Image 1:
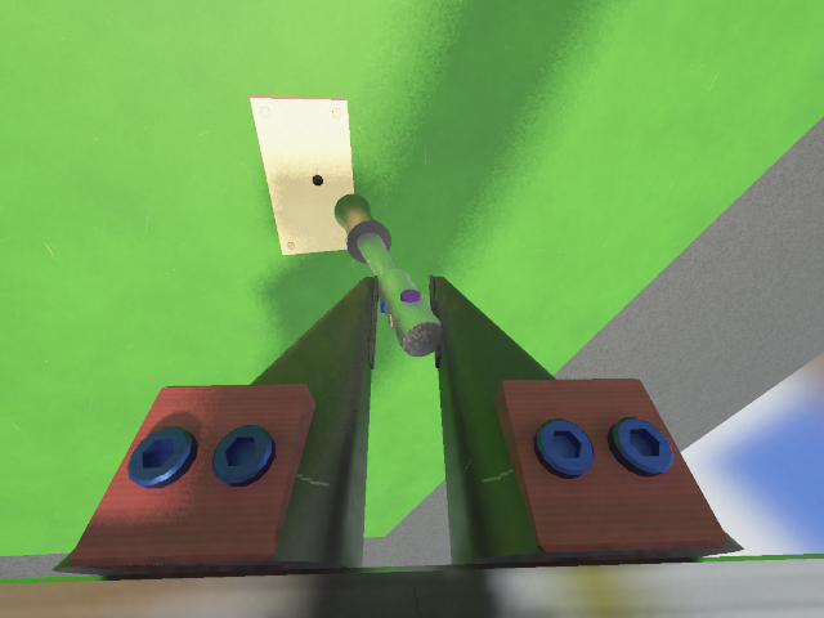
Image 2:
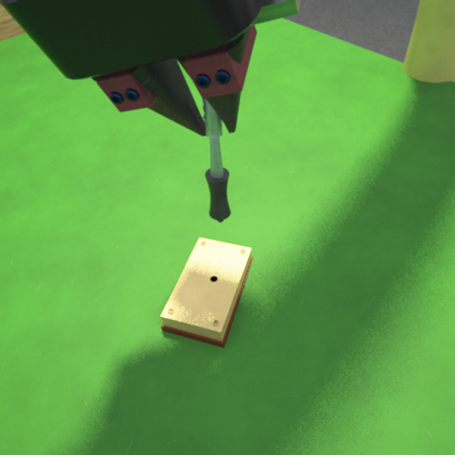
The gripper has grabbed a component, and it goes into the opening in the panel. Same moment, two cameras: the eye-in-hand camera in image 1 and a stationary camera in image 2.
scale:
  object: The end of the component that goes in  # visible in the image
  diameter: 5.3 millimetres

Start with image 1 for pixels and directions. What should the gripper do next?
Swing the component's tail end 2.5° toward the top of the picture, pivoting on its tip. Shift the component 9.4 mm to the left. Then slide it straight in.
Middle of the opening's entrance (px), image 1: (317, 180)
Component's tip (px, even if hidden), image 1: (349, 206)
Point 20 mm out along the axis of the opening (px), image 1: (319, 187)
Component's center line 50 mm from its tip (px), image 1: (378, 259)
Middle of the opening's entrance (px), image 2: (213, 278)
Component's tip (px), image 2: (220, 221)
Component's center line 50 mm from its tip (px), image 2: (215, 157)
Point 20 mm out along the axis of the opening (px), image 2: (211, 262)
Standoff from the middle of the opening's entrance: 62.9 mm
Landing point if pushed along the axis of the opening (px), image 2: (225, 280)
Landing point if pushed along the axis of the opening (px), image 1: (335, 178)
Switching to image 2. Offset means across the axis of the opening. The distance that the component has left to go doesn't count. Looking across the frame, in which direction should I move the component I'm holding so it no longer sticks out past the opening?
To the left.
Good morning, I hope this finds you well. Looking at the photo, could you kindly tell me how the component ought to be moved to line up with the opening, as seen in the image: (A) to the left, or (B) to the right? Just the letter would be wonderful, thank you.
A
